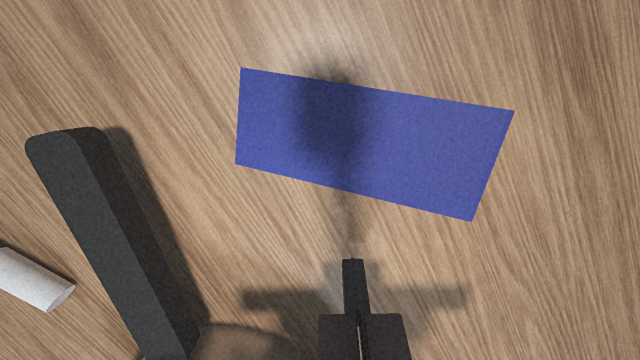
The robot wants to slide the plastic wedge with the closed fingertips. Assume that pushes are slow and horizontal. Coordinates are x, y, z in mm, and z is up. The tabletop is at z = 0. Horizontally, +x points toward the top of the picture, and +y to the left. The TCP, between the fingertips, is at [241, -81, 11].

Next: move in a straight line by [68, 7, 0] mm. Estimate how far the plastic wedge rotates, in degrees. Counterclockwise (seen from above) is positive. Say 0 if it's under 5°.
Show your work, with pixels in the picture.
The push goes from [352, 266] to [341, 132].
In the picture, it goes mostly up.
The center of mass is at [382, 144].
The push's line passes left of the center of mass.
Pushing up, left of the center of mass, turns it clockwise.
Answer: -35

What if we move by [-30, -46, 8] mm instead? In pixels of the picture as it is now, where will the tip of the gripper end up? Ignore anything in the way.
[440, 326]
